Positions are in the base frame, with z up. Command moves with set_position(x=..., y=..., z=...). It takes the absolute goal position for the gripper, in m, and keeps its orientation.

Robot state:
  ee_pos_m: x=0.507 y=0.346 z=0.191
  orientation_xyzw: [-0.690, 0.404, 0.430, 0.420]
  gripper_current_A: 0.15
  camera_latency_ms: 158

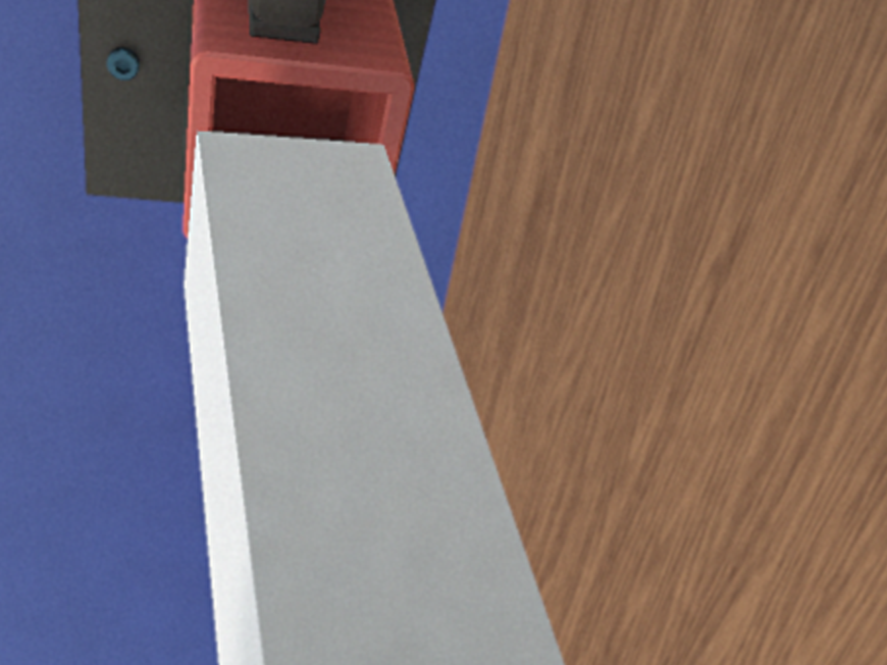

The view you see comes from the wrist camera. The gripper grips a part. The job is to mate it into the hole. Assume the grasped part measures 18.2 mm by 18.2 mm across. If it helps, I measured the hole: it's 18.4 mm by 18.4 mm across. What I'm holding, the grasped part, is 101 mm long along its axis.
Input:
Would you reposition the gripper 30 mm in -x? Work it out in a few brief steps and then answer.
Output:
Now at x=0.507 y=0.346 z=0.191
Move by x=-0.030 y=0.000 z=0.000
x: 0.507 - 0.030 = 0.477
y: 0.346 + 0.000 = 0.346
z: 0.191 + 0.000 = 0.191
=> set_position(x=0.477, y=0.346, z=0.191)
